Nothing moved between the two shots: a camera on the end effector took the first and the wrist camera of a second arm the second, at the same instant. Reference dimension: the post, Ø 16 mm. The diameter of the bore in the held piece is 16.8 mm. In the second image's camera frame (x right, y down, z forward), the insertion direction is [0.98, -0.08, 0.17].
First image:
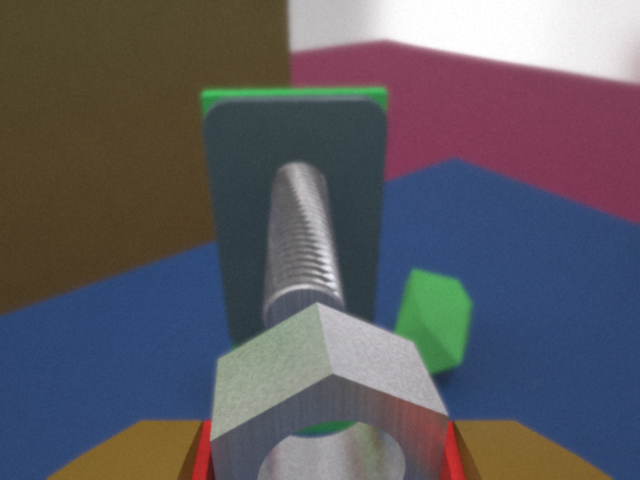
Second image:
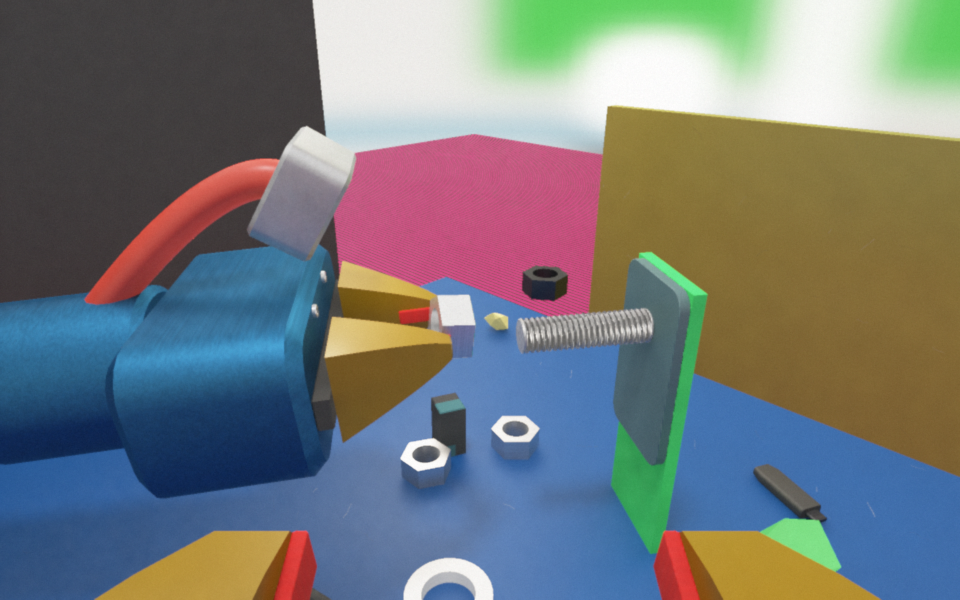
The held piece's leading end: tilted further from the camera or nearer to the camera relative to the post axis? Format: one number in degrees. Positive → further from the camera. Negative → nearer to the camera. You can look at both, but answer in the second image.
6
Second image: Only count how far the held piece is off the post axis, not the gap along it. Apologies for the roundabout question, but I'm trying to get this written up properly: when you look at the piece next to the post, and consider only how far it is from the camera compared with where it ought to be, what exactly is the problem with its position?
It's too close to the camera
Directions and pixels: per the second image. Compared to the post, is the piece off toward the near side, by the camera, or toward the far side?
Toward the near side, 4 mm.
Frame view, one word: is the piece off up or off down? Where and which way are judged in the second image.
up
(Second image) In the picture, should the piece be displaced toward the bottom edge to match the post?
Yes
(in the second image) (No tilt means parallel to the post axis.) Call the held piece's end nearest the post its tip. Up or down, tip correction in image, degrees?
Up 3°
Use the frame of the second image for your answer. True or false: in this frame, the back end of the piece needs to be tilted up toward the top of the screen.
False
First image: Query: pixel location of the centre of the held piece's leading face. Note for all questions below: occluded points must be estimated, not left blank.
(318, 392)
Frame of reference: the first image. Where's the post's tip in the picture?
(304, 319)
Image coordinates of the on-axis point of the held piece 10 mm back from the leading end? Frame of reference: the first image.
(328, 451)
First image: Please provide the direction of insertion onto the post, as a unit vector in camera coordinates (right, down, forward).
[-0.06, -0.51, 0.86]
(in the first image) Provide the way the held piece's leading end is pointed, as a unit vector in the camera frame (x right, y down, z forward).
[-0.12, -0.42, 0.90]
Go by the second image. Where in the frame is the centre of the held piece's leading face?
(466, 327)
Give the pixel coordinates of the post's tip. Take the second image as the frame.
(520, 336)
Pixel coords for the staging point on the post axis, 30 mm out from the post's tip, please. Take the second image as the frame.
(452, 342)
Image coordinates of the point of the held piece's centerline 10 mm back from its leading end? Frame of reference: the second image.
(443, 327)
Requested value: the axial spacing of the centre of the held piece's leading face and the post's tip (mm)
24
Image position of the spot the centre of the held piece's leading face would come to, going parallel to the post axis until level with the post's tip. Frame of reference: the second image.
(521, 322)
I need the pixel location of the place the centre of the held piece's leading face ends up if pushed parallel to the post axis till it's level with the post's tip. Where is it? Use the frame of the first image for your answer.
(311, 288)
